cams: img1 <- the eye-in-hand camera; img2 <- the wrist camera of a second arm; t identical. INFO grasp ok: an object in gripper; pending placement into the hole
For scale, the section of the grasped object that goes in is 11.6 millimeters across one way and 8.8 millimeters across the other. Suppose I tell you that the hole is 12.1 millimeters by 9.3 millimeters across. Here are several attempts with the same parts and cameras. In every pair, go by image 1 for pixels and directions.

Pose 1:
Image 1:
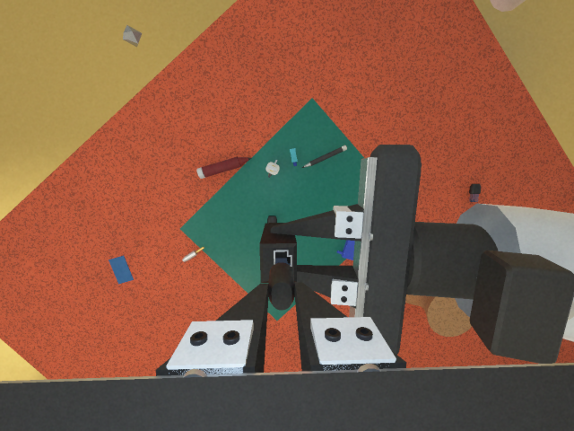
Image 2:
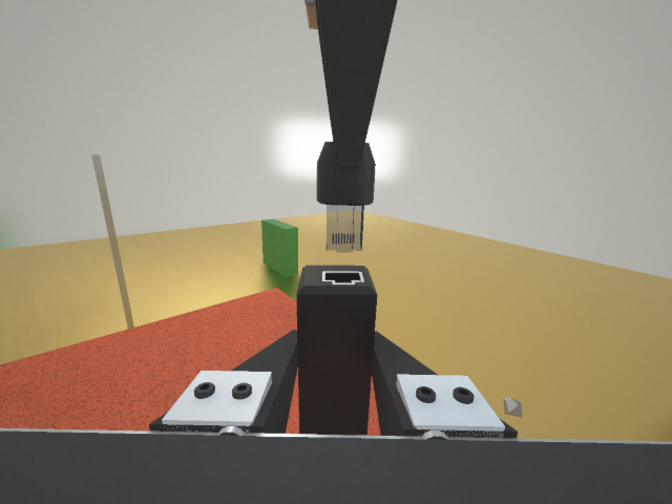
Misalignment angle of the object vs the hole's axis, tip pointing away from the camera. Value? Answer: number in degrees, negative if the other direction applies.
0

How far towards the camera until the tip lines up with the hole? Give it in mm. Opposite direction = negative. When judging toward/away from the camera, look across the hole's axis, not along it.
0.0

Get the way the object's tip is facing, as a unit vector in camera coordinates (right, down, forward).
[-0.03, -0.18, 0.98]

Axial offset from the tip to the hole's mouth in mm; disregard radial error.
10.4 mm

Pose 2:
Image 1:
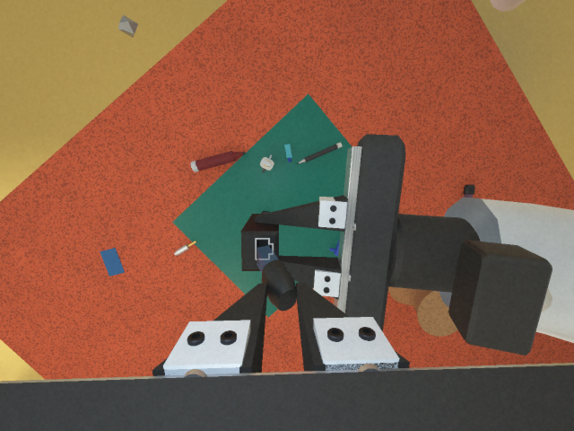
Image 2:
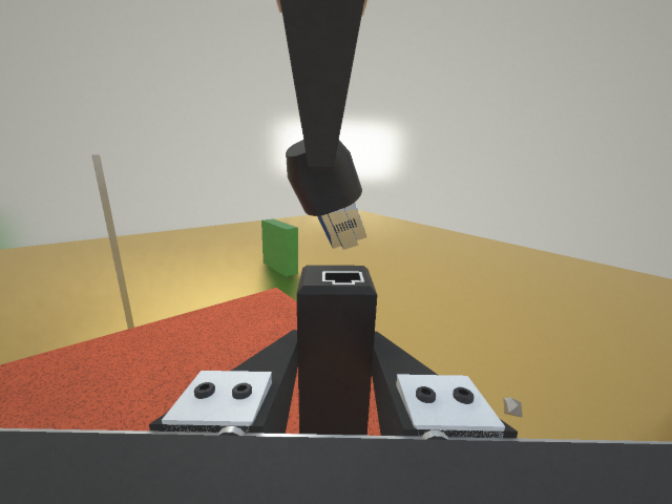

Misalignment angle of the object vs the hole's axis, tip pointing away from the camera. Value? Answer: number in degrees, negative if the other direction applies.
-18

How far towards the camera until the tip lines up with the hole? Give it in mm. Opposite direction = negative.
-1.6

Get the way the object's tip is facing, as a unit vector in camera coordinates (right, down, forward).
[-0.42, -0.50, 0.76]

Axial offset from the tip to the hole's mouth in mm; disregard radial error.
14.3 mm
